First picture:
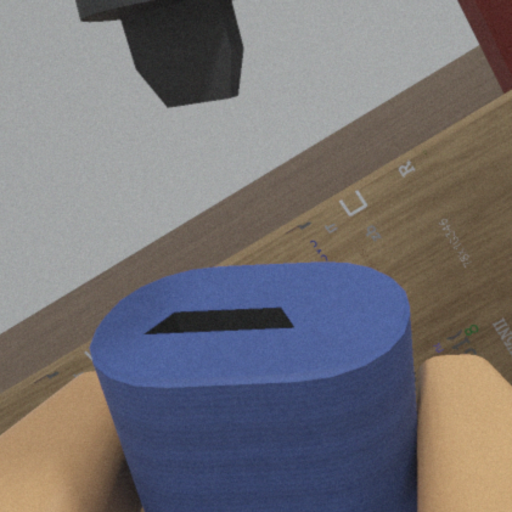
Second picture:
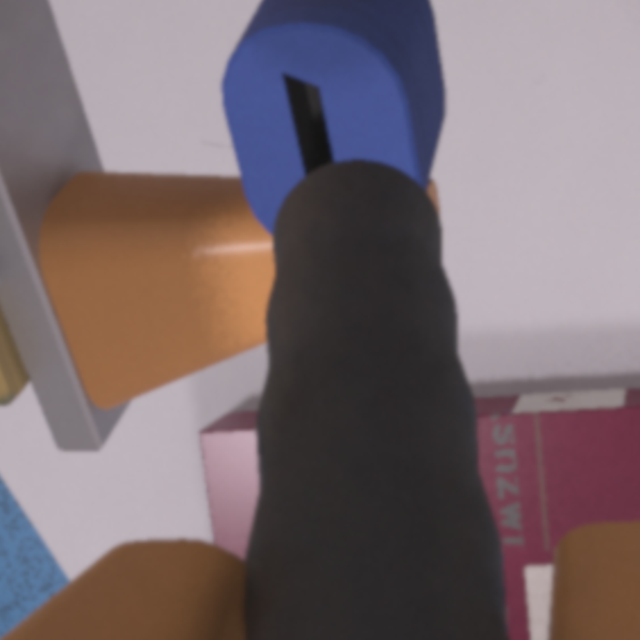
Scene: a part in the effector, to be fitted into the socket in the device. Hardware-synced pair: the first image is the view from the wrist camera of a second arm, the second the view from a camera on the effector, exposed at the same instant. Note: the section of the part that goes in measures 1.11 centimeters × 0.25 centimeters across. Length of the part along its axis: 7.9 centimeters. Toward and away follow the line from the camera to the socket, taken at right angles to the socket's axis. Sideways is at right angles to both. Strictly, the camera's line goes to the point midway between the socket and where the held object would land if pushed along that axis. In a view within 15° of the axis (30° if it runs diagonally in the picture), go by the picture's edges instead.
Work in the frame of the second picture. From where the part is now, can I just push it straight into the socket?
No. Tilt the part's tail end 7° left and 12° to the far side, pivoting on its tip. Twist it 32° counterclockwise, as seen from its tail end. Move the part 6.3 mm left and 3.2 mm to the far side. Then push it straight in.
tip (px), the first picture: [205, 101]
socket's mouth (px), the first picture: [223, 320]
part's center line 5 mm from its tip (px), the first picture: [187, 35]
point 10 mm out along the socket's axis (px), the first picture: [198, 208]
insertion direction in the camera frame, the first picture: [0.03, 0.85, 0.52]
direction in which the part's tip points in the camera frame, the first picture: [0.18, 0.92, 0.34]
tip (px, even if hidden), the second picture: [357, 210]
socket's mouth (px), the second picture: [311, 130]
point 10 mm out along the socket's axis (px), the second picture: [291, 180]
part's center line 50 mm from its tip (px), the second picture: [373, 520]
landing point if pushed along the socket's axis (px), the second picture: [383, 128]
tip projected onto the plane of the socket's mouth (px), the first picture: [241, 277]
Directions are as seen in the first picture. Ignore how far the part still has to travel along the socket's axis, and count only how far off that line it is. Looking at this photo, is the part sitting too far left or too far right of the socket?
It's sitting too far right.
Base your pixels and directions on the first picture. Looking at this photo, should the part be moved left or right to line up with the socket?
It should be moved left.
